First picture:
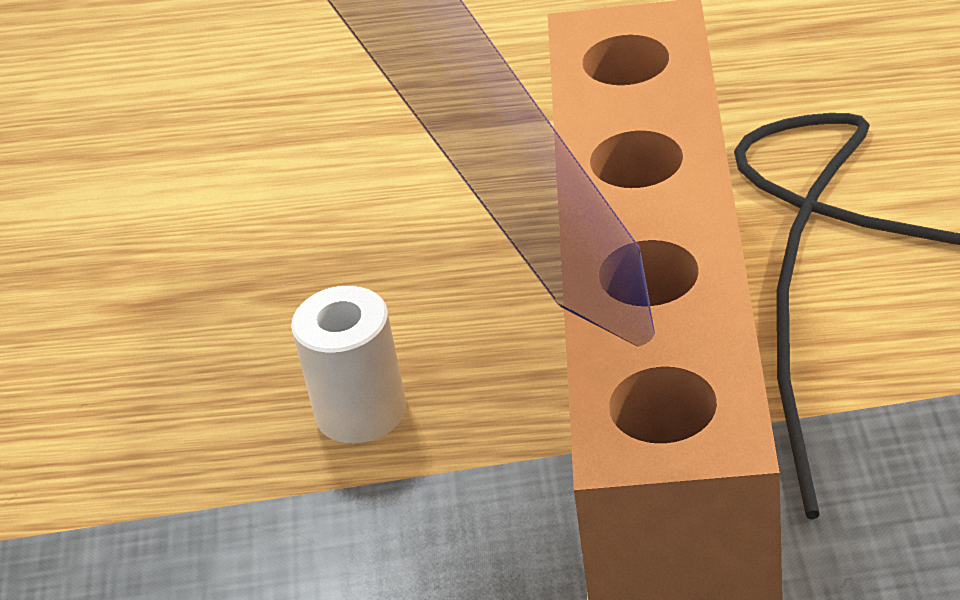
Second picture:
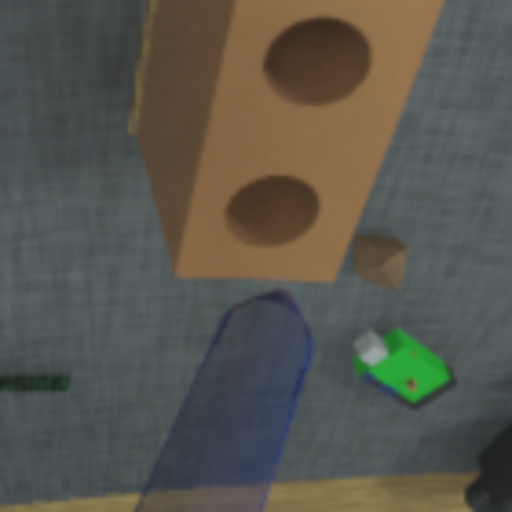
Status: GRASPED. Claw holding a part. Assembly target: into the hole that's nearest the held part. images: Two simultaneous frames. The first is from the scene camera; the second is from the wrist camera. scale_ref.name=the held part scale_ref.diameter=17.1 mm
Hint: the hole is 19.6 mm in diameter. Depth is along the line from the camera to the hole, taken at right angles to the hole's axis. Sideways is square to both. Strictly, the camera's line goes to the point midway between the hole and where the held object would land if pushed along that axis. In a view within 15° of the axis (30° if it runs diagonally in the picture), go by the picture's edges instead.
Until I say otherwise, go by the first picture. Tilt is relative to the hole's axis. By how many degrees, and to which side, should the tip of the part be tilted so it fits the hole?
27° to the left
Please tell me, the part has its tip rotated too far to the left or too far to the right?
Too far to the right.
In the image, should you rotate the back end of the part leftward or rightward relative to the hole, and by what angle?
Rightward, 27°
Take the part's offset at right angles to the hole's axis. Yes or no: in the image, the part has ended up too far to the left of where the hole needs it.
Yes
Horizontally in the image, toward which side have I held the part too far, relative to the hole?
The left.
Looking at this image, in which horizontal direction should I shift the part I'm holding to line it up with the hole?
To the right.
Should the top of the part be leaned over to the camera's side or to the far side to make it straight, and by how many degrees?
To the camera's side, 10 degrees.
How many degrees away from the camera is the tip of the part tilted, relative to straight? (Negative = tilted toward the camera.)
-10°
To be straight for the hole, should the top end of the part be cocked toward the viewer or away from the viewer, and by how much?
Toward the viewer, 10°
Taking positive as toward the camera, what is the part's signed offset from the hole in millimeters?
+4.1 mm
